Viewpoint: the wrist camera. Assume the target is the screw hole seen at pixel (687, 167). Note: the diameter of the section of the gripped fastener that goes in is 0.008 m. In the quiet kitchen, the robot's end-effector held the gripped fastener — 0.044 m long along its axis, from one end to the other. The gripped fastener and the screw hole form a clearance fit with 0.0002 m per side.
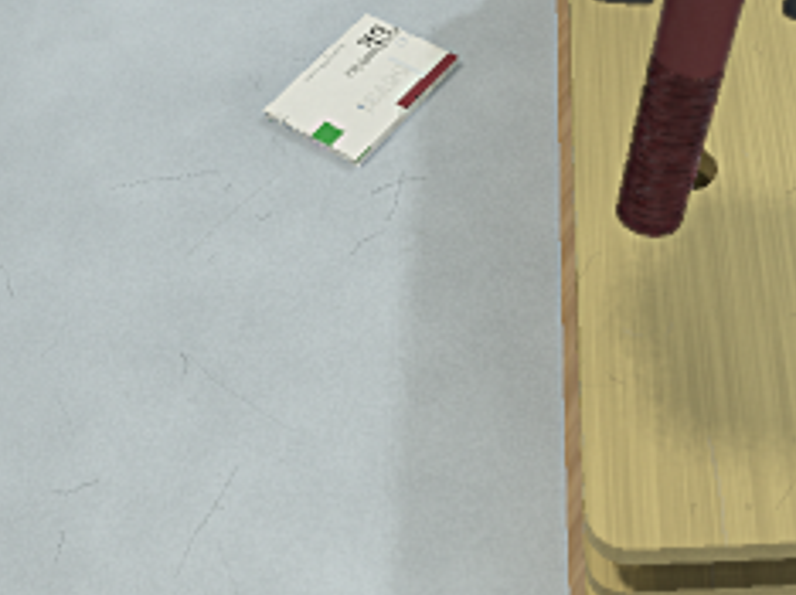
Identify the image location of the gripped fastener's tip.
(648, 215)
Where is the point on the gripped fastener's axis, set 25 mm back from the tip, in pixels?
(695, 34)
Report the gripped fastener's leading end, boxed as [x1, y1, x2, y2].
[615, 192, 681, 238]
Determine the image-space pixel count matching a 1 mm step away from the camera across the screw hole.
5.4
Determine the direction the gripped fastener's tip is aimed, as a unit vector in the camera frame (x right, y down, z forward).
[-0.18, 0.68, 0.71]
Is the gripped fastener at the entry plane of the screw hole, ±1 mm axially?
no
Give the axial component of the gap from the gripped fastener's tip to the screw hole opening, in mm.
23.0 mm
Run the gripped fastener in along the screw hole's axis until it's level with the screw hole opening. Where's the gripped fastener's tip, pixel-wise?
(641, 325)
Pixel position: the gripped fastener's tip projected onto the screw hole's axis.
(699, 51)
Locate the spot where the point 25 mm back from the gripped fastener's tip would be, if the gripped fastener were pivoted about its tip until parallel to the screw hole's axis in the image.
(659, 58)
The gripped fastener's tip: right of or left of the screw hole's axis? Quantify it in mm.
left, 4.4 mm
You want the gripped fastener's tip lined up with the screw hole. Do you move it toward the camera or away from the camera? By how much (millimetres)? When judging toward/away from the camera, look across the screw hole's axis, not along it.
away, 27.0 mm
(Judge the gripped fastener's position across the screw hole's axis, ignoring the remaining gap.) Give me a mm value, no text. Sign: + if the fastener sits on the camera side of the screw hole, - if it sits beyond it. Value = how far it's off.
27.0
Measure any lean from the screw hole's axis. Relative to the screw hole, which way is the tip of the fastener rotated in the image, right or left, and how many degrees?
Left, 7.5 degrees
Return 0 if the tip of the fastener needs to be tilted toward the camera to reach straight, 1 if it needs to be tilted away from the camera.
1
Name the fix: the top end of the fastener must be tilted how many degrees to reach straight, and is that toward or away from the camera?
10.5 degrees toward the camera
